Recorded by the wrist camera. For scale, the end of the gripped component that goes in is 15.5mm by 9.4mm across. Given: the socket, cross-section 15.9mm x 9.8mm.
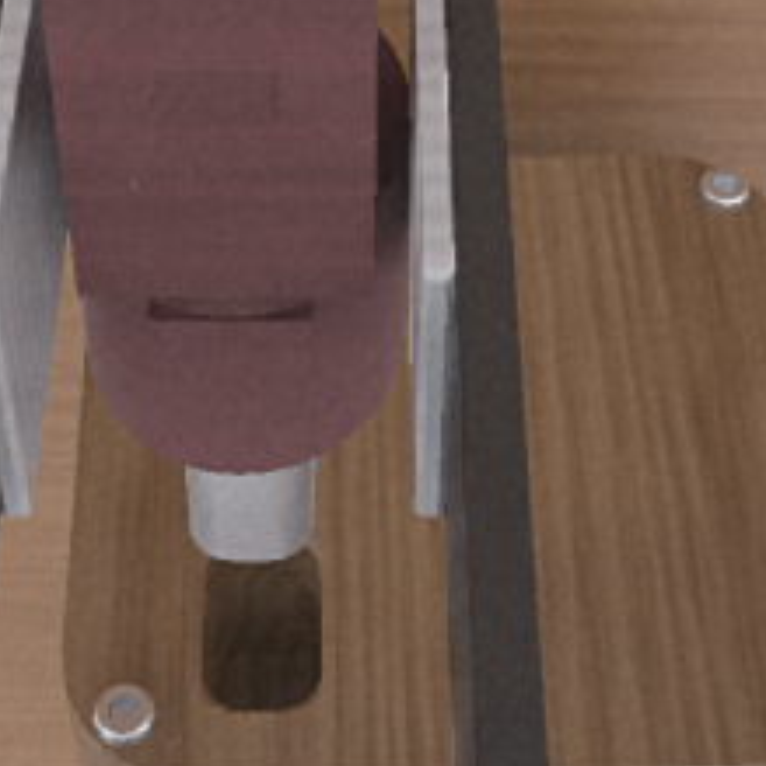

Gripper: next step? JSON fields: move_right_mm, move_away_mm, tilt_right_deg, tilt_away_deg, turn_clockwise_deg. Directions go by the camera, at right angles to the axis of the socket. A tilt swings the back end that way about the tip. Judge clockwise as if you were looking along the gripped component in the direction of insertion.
{"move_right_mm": 0.0, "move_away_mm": 0.1, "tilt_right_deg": 0, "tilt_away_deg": -1, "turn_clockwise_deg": -2}
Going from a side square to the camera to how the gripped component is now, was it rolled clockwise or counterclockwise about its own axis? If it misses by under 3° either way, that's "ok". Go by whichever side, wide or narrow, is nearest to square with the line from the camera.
clockwise
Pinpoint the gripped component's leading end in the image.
(254, 478)
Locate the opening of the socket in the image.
(262, 616)
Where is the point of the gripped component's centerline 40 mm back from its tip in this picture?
(237, 108)
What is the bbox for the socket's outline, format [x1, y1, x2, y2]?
[201, 534, 322, 705]
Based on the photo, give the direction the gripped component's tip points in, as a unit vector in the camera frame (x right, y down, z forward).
[0.00, 0.76, 0.65]
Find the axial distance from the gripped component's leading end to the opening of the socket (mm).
20 mm
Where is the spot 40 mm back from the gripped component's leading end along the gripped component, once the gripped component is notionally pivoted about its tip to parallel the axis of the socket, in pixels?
(234, 117)
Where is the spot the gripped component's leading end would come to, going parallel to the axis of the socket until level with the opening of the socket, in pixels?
(262, 617)
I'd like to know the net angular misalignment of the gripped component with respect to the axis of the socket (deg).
1°
